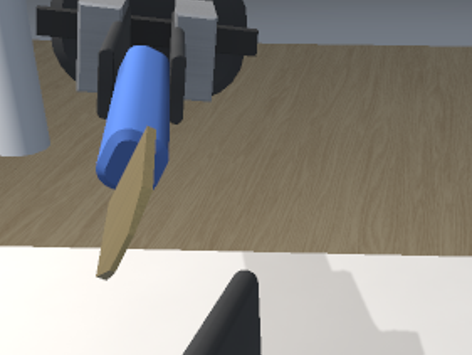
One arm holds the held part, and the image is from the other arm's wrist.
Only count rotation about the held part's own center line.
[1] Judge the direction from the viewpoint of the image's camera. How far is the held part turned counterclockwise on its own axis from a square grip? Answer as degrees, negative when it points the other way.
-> -22
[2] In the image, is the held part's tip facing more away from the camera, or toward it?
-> toward
